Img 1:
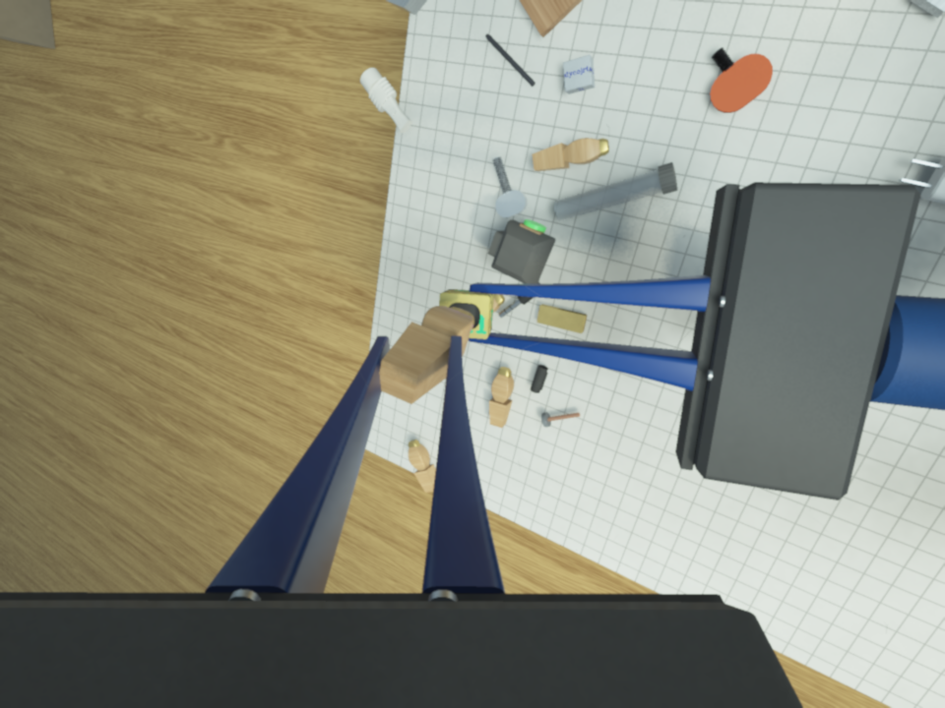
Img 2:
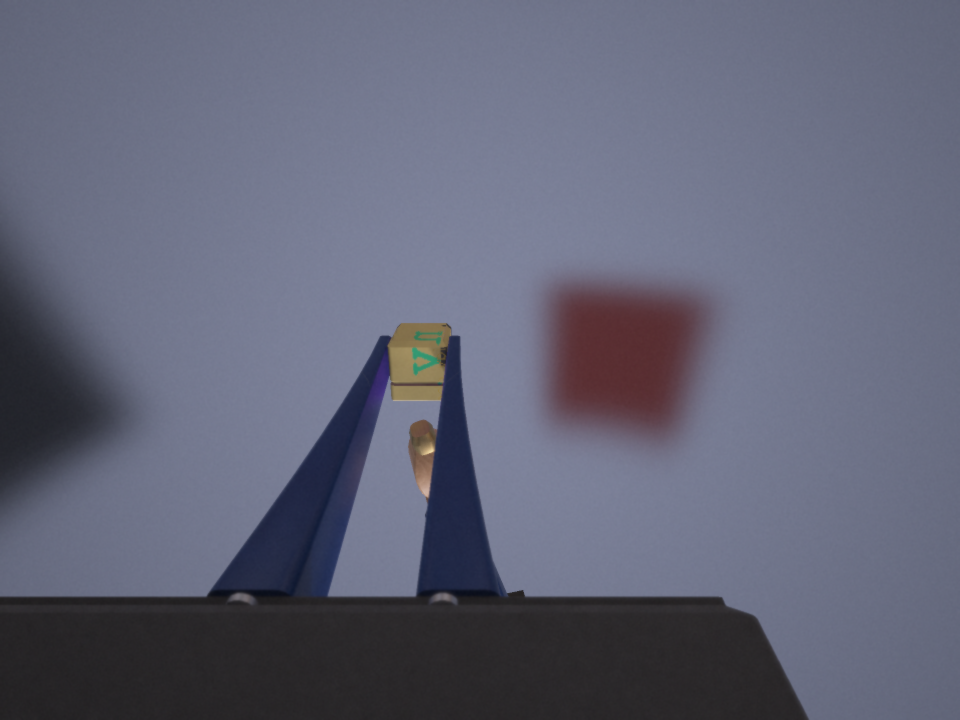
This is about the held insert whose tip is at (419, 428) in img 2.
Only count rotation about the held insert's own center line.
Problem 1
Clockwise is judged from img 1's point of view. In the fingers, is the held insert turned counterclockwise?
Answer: No
